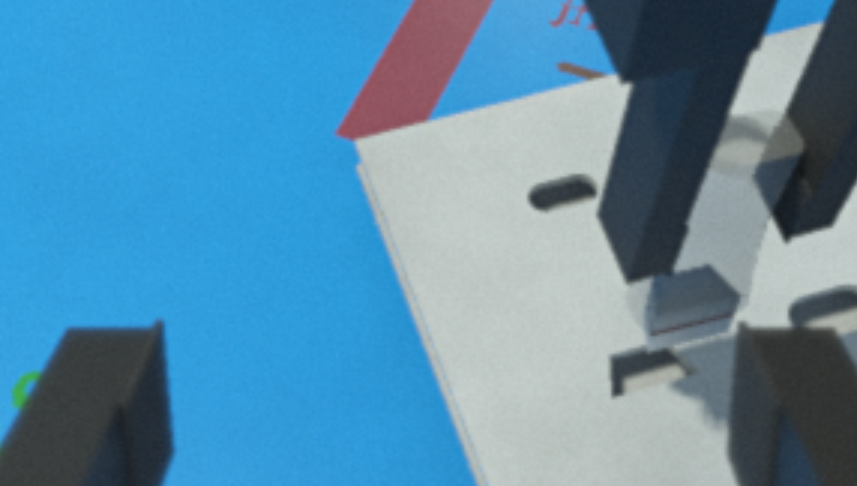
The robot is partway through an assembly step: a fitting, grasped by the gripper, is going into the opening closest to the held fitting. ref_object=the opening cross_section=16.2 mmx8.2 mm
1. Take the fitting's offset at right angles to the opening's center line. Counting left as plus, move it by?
3.8 mm
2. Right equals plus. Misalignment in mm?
3.8 mm
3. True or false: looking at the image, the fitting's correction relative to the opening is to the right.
False
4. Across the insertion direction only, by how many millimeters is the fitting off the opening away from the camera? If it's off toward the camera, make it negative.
+2.6 mm
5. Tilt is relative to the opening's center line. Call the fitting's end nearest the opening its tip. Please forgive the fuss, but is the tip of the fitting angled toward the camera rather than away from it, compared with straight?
Yes
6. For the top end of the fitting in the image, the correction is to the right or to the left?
left
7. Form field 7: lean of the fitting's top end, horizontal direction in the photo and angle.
Right, 2°
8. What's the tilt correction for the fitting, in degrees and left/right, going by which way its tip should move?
2° right
